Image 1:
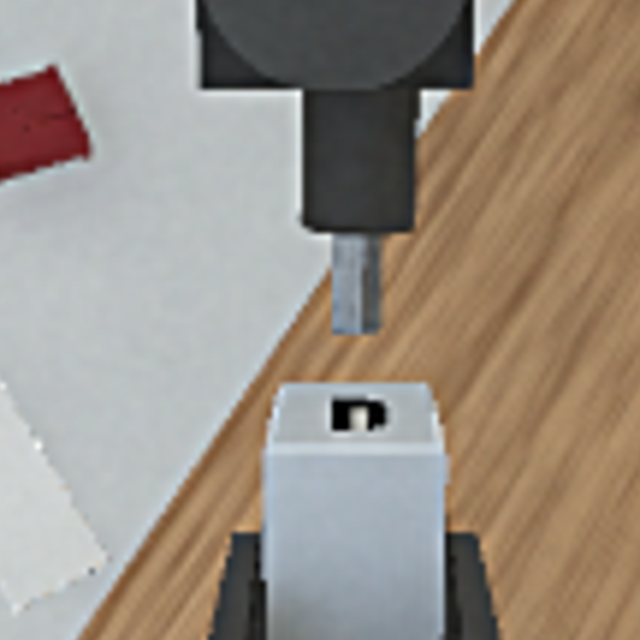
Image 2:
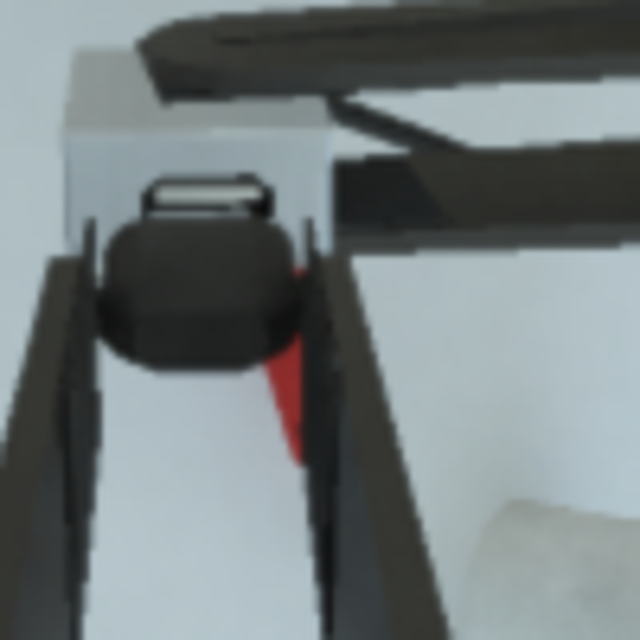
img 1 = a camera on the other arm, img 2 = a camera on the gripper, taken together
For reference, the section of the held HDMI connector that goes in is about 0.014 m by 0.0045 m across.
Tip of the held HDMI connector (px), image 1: [354, 325]
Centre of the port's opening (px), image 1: [359, 413]
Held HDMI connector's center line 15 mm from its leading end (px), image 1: [358, 158]
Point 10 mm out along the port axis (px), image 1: [359, 306]
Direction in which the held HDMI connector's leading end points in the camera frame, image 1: [-0.02, 0.95, 0.31]
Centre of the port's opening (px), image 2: [207, 197]
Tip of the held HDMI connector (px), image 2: [199, 229]
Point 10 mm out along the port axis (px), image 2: [210, 232]
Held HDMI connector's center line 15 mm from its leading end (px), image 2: [199, 285]
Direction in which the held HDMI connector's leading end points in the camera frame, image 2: [-0.01, -0.40, 0.92]
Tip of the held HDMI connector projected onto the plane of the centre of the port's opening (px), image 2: [197, 201]
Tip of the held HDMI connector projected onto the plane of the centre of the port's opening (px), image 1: [354, 411]

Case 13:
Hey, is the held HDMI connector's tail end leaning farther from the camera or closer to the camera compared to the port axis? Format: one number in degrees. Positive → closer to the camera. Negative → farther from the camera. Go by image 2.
1

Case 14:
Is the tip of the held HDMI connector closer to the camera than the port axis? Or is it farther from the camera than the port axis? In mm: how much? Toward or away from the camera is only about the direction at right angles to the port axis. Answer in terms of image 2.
0 mm

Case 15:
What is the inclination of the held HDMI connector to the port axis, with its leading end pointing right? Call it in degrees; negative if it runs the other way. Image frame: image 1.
-1
